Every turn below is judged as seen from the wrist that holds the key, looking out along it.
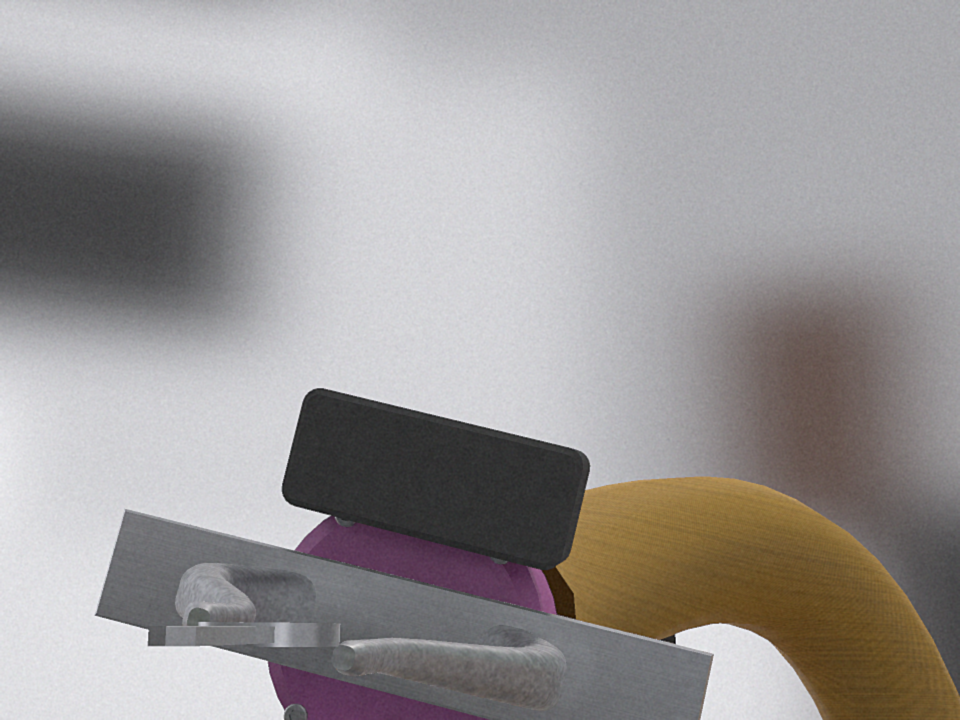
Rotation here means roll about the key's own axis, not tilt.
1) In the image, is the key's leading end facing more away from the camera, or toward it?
toward

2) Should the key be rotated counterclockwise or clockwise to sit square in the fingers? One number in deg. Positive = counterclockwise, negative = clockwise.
13
